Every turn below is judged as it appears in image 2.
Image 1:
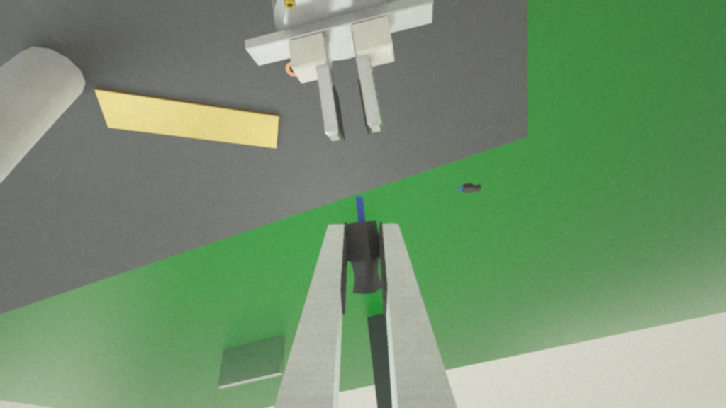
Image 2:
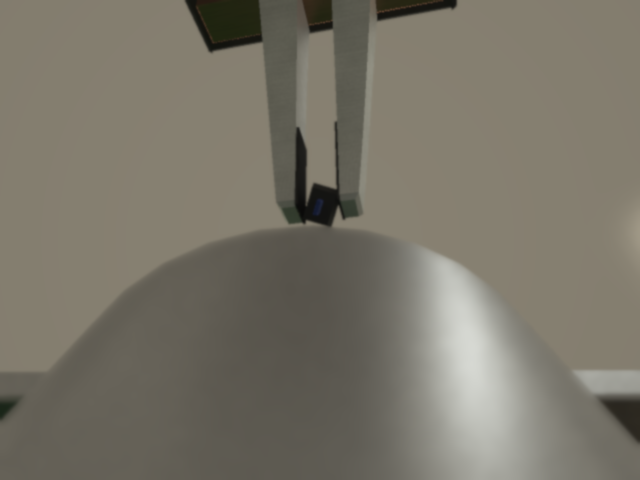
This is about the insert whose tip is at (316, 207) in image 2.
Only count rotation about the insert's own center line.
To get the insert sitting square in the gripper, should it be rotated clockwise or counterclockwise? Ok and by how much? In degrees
Counterclockwise, 23 degrees
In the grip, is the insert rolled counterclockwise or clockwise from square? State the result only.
Clockwise
